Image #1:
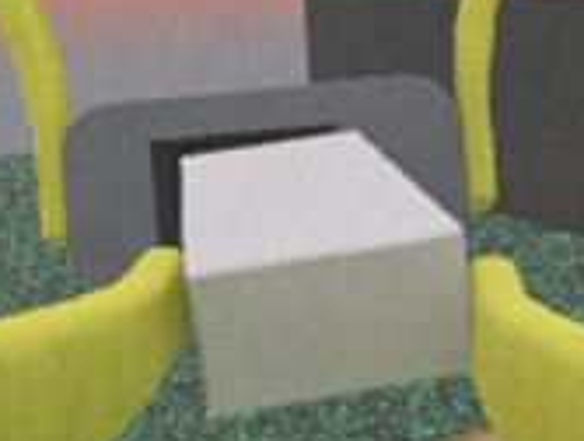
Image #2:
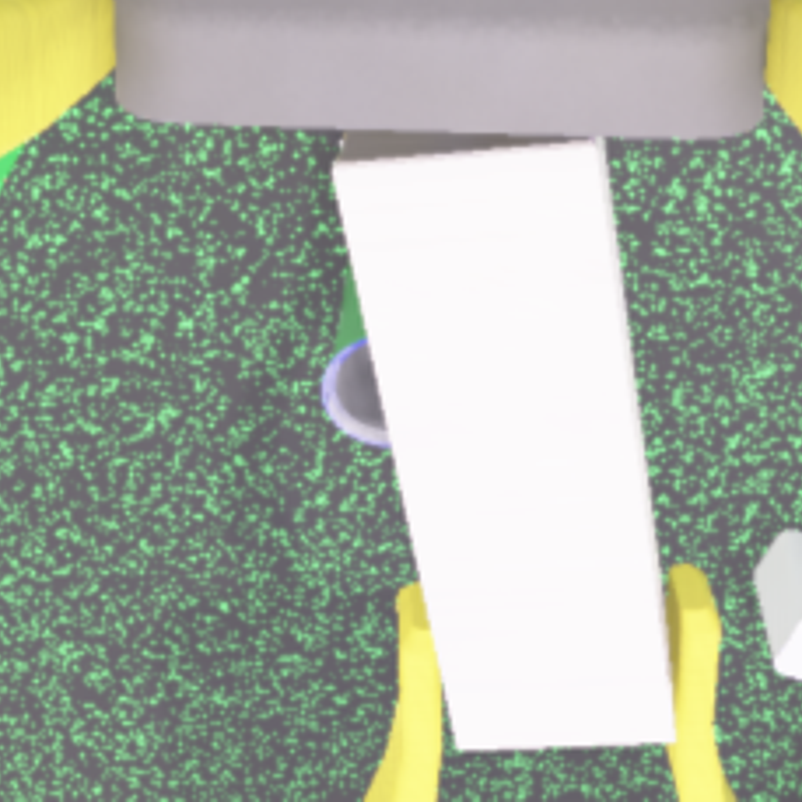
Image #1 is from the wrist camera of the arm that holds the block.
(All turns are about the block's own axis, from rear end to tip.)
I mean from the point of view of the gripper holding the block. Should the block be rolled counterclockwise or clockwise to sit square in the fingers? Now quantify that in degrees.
clockwise, 9 degrees
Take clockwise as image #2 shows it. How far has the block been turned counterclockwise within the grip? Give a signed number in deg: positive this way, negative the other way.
-9
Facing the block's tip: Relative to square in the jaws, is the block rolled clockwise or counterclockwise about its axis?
clockwise
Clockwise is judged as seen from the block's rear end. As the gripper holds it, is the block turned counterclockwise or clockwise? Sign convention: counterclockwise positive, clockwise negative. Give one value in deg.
9
